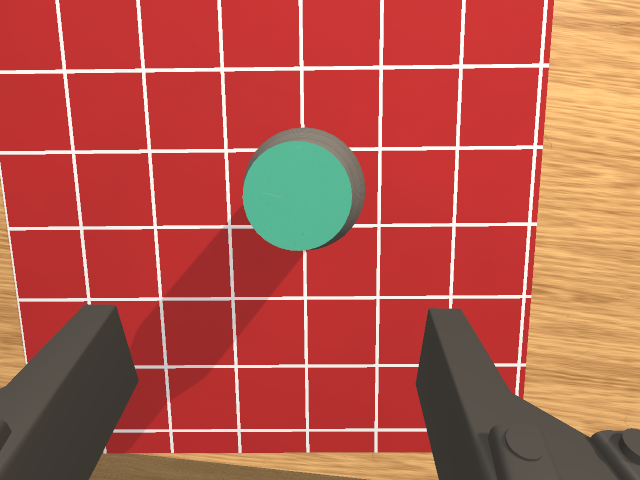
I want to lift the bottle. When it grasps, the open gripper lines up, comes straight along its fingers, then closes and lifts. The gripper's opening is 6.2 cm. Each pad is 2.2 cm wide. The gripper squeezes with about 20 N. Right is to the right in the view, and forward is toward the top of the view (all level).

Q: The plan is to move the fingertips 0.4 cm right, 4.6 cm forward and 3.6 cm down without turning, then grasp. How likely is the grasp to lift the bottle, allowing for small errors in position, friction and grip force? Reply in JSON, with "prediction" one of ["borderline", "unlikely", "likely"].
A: {"prediction": "likely"}

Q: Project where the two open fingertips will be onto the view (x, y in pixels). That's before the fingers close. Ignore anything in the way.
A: (188, 136) and (410, 138)

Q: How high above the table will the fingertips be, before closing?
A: 11.2 cm

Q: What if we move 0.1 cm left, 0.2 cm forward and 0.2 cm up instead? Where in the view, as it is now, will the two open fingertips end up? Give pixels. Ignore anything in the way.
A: (116, 339) and (417, 343)
